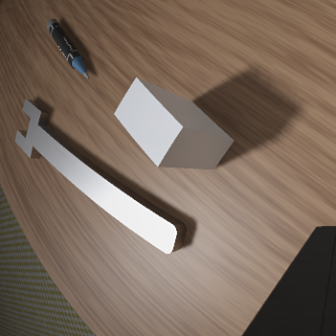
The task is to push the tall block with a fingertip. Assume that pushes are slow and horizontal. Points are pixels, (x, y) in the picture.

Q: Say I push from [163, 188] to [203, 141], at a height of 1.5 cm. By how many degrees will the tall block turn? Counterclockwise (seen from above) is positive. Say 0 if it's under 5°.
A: 44
